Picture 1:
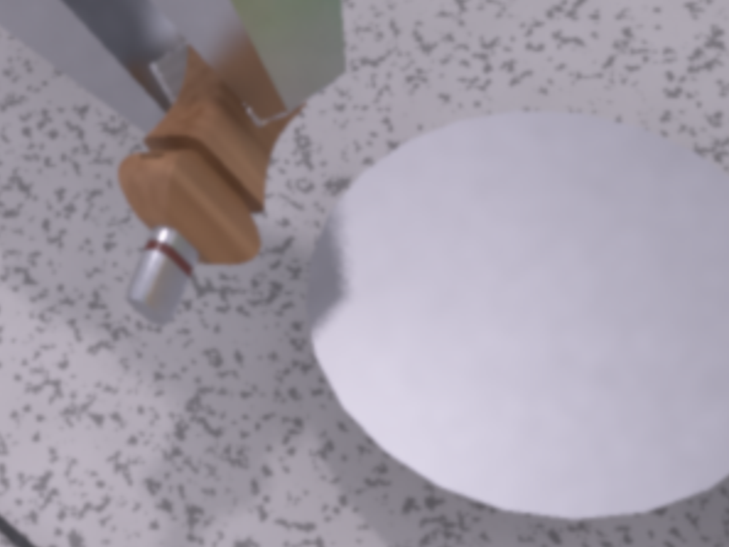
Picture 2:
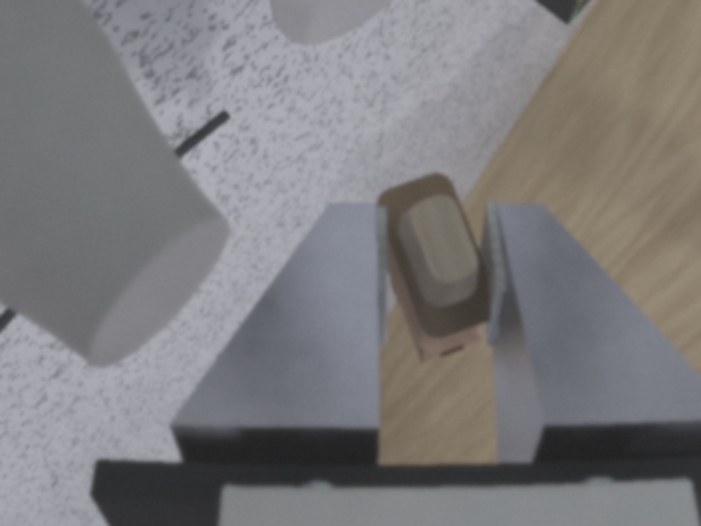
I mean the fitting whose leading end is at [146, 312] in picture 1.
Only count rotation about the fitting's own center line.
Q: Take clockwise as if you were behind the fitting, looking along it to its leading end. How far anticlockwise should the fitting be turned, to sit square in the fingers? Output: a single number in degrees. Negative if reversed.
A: -20
